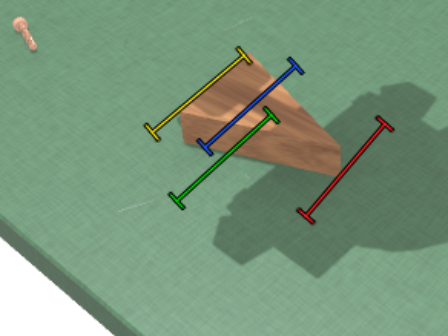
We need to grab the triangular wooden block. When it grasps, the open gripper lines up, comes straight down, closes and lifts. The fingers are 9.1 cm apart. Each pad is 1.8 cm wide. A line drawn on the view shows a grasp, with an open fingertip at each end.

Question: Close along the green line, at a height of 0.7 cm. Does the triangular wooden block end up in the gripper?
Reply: No
